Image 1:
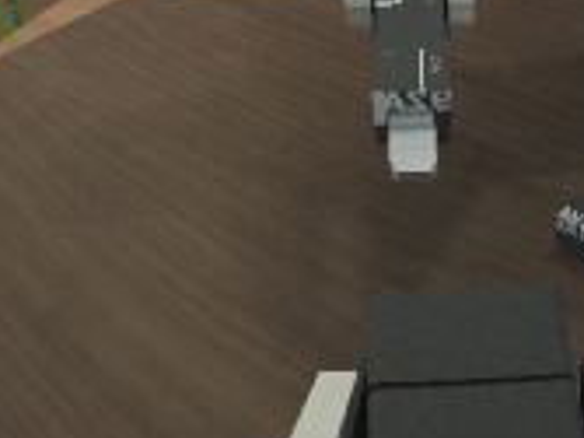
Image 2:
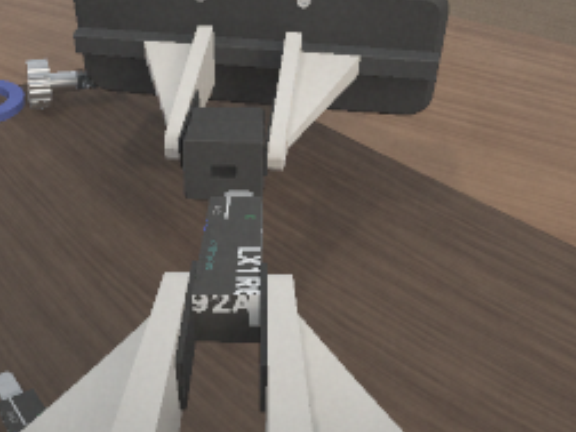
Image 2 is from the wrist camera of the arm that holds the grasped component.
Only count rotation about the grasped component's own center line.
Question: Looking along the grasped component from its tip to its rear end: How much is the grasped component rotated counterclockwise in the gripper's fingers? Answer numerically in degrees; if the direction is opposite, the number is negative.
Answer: -1
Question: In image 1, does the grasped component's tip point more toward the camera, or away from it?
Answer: toward
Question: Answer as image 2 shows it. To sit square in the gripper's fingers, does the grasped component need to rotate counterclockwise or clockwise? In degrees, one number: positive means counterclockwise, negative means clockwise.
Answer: -1
